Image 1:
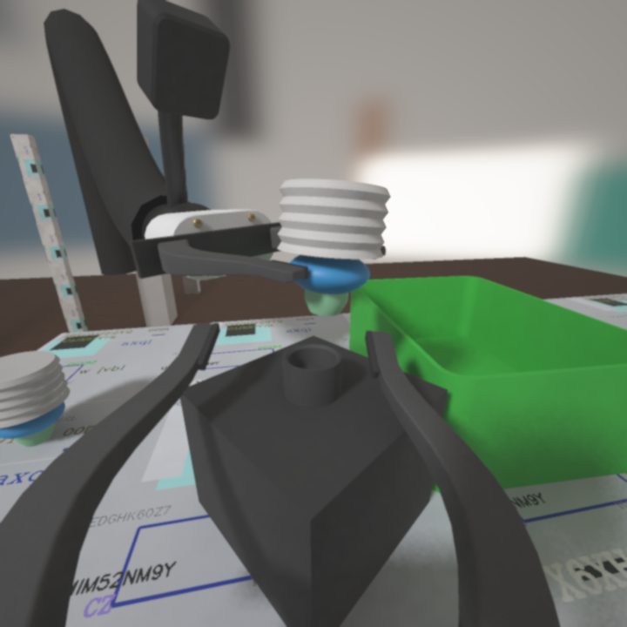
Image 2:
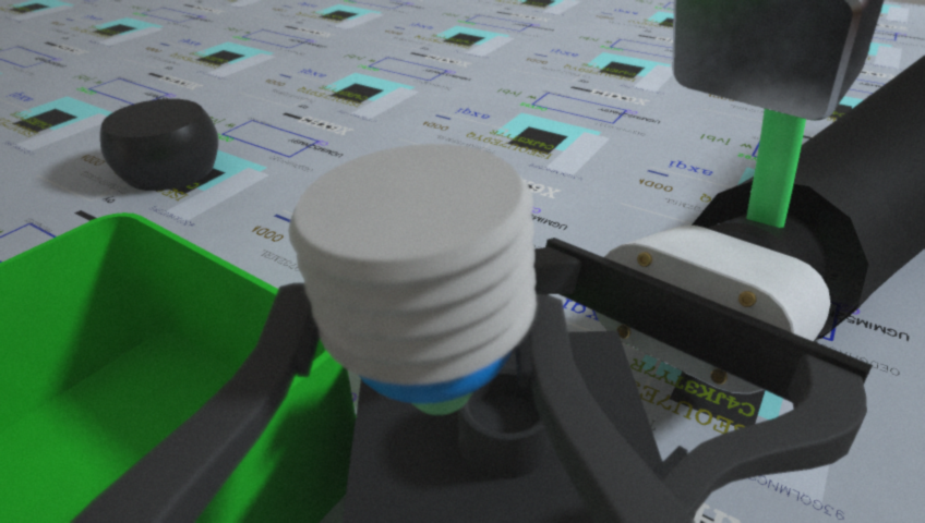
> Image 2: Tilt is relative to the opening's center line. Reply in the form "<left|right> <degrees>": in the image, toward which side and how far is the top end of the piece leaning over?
left 5.1
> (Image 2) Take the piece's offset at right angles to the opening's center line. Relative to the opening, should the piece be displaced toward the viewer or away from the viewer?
Away from the viewer
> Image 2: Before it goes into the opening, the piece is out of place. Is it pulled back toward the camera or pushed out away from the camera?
Pulled back
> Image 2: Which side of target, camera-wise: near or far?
Near.
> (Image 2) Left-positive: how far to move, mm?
-14 mm
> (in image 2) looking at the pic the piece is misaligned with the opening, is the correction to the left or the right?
to the right
